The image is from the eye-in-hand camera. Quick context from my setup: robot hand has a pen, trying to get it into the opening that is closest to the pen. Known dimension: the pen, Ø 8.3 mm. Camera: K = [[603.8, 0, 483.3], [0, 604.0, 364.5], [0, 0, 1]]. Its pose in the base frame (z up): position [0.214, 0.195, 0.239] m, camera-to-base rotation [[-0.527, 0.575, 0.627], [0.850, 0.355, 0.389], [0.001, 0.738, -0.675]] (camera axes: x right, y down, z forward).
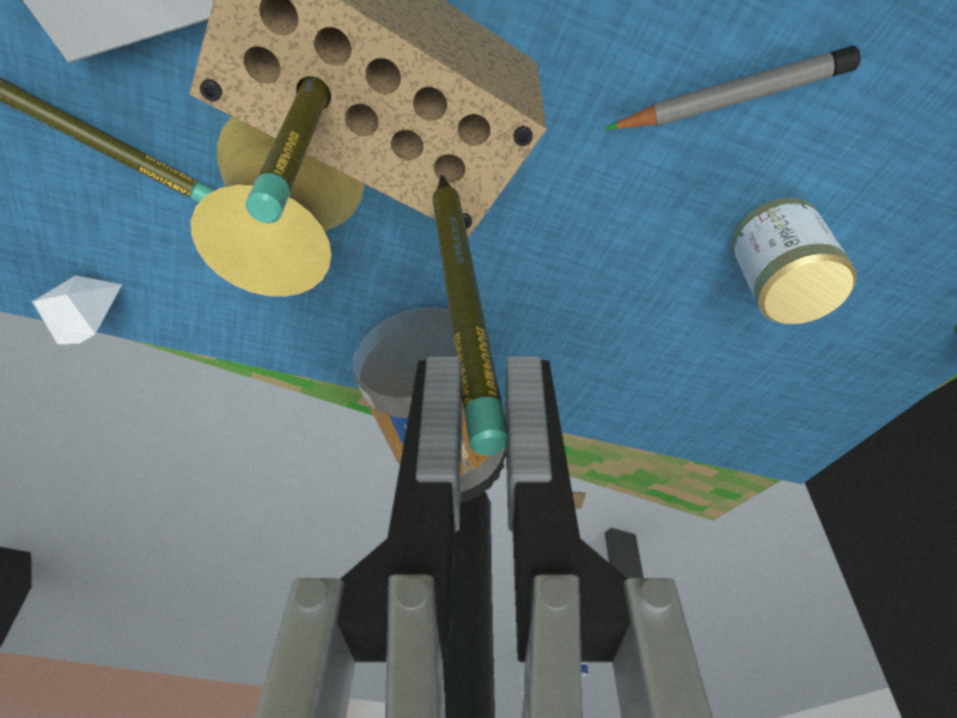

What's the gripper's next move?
Tilt the pen's back end 8 degrees to the left, pivoting on its leading end. Shift the pen 2 mm to the right and 3 mm further from the camera. Then slide it straight in.

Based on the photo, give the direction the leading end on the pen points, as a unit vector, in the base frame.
[0.08, -0.11, -0.99]

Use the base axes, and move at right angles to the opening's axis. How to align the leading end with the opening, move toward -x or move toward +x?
+x

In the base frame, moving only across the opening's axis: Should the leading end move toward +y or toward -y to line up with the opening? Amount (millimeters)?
3 mm +y

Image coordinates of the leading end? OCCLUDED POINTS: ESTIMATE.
[441, 175]

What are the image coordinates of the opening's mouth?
[449, 168]

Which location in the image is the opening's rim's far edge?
[448, 182]

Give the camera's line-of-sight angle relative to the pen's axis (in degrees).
30

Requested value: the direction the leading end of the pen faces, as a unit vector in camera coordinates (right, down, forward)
[-0.14, -0.73, 0.67]

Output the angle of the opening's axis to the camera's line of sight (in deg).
30

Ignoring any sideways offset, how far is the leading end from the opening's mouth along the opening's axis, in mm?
10 mm

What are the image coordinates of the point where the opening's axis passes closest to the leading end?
[448, 184]

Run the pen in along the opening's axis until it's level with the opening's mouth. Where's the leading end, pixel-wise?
[443, 160]
